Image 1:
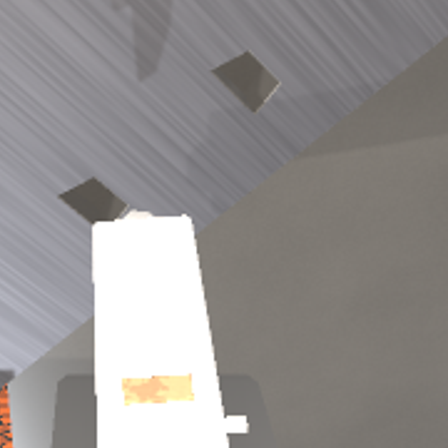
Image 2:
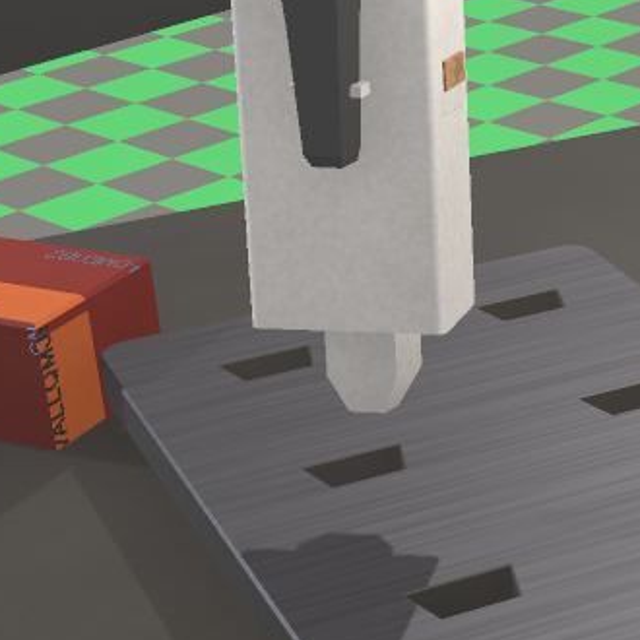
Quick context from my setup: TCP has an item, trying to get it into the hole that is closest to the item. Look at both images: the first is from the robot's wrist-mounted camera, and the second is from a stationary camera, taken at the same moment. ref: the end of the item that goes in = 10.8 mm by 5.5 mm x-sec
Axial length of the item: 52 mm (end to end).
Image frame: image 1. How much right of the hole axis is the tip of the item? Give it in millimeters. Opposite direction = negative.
6.2
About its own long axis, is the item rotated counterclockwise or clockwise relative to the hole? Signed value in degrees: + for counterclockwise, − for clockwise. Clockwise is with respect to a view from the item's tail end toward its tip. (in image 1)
-35.9
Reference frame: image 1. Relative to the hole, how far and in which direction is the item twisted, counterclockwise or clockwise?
It's twisted 35.9° clockwise.
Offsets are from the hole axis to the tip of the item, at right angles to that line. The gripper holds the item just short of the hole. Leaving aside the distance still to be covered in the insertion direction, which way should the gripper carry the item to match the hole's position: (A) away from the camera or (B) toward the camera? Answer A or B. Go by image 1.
A
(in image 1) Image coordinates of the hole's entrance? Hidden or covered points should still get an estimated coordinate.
(96, 204)
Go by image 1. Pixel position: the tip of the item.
(141, 223)
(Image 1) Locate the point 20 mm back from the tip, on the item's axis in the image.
(150, 326)
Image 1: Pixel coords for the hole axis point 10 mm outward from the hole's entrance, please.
(107, 246)
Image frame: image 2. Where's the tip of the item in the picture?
(370, 408)
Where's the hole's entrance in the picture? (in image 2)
(360, 466)
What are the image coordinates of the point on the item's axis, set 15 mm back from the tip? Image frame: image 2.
(364, 281)
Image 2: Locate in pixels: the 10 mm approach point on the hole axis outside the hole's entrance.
(352, 390)
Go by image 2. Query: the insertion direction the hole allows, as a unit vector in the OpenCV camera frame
[0.02, 0.90, 0.43]
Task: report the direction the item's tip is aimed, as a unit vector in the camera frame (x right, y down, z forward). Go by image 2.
[0.00, 0.96, 0.29]
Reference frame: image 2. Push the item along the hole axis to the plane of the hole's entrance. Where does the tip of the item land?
(379, 490)
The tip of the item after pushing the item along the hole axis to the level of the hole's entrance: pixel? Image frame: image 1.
(127, 179)
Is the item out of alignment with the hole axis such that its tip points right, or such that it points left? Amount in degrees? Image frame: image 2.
3.0° left
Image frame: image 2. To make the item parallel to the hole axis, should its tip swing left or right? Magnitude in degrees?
3.0° right
